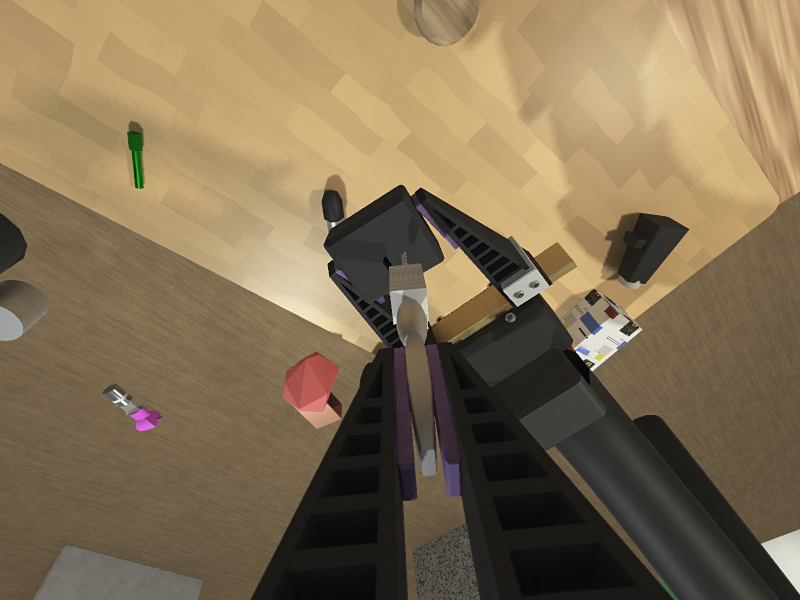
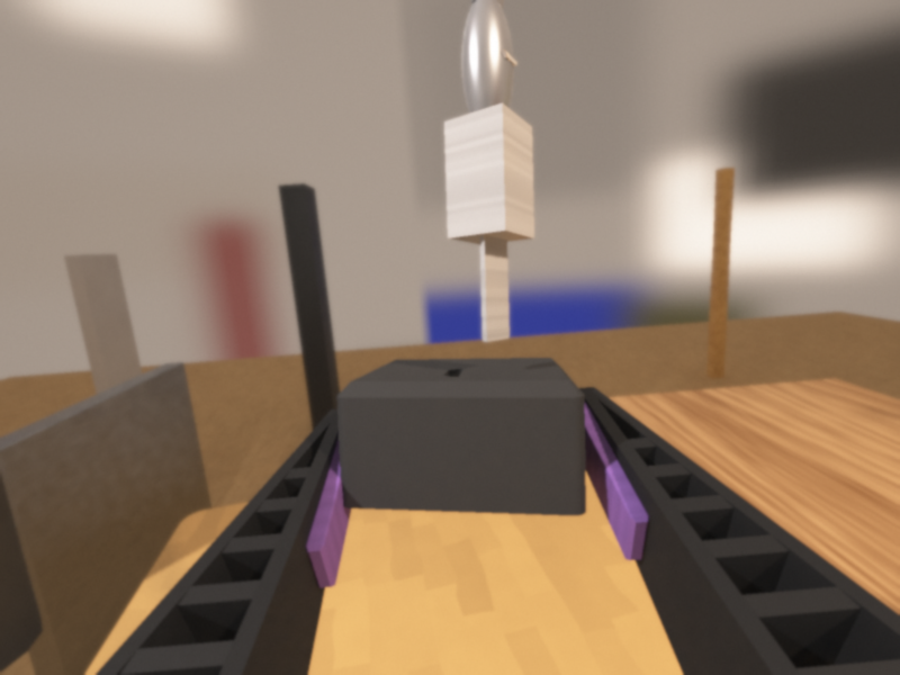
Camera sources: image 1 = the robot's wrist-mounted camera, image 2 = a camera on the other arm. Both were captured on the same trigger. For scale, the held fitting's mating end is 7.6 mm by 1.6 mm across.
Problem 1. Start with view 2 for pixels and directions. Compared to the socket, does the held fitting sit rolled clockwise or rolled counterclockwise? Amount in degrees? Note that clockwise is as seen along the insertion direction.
27 degrees clockwise
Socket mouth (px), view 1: [389, 266]
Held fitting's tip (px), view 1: [404, 261]
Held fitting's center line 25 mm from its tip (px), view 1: [408, 292]
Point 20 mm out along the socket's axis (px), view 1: [390, 290]
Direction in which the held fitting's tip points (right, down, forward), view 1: [-0.04, -0.44, 0.90]
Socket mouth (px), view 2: [453, 372]
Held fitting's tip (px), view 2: [494, 339]
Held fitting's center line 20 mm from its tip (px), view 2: [491, 213]
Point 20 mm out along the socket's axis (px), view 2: [449, 247]
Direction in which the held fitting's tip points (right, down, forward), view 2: [0.03, 1.00, 0.05]
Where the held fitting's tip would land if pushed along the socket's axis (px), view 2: [495, 371]
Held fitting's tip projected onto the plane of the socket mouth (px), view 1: [403, 256]
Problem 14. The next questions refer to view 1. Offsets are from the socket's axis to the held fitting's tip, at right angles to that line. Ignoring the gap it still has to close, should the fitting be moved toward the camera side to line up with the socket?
No
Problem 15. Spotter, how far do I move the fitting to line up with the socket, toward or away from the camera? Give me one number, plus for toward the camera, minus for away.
-3.9 mm
